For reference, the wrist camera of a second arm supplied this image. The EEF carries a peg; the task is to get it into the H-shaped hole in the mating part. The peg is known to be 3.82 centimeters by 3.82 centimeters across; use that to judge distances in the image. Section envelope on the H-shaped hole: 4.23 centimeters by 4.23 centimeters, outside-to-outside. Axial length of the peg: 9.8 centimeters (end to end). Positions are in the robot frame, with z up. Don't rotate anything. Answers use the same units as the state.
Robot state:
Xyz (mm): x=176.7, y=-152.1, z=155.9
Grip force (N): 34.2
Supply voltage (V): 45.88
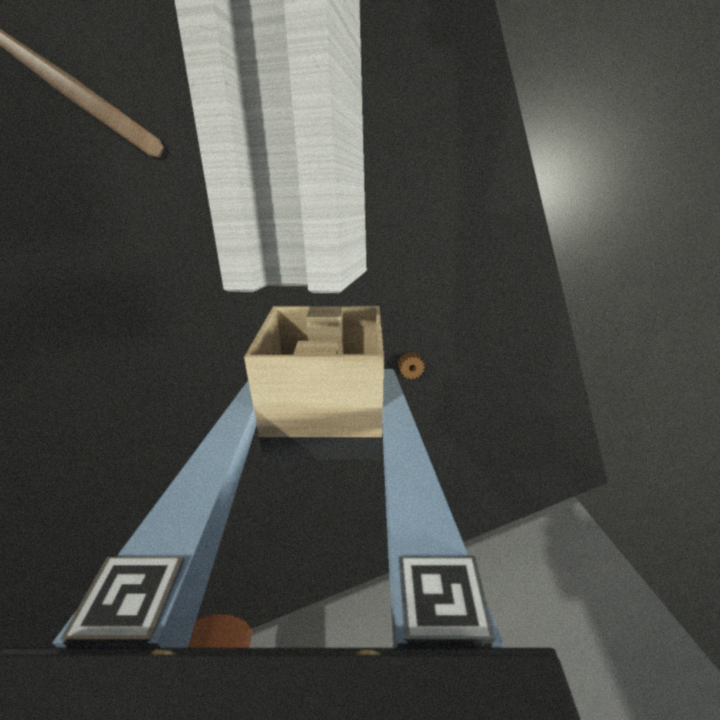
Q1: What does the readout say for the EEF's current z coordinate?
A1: 155.9
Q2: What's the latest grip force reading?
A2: 34.2 N
